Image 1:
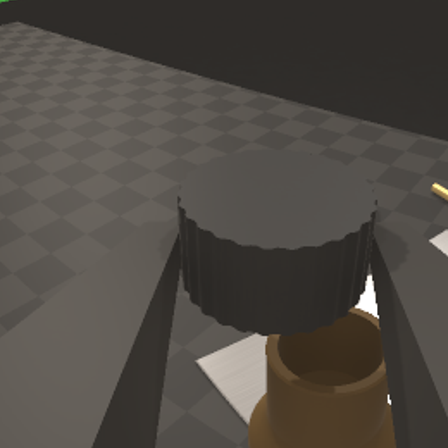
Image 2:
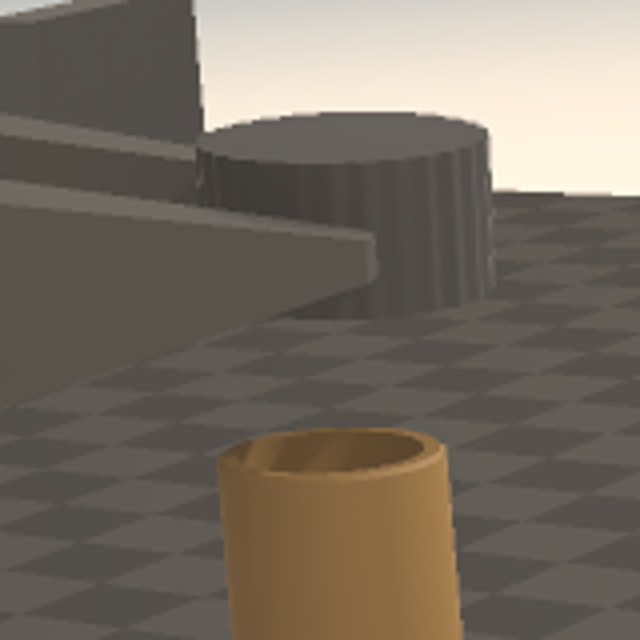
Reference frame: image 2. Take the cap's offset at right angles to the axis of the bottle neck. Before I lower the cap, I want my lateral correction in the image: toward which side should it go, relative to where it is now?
The left.
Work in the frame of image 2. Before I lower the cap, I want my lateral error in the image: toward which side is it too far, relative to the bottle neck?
The right.
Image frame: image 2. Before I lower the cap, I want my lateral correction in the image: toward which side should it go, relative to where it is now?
The left.
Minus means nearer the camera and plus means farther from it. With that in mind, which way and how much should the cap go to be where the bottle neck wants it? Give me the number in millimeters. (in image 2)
-10 mm
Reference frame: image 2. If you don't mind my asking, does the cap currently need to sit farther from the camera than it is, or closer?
closer
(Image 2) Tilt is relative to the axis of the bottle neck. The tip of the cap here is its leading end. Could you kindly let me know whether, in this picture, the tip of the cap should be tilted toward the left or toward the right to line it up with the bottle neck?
The tip should be tilted toward the right.
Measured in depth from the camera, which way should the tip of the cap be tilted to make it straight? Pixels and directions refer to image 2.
Toward the camera
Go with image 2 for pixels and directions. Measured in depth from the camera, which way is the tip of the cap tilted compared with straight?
Away from the camera
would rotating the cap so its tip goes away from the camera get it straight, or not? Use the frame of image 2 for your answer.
no
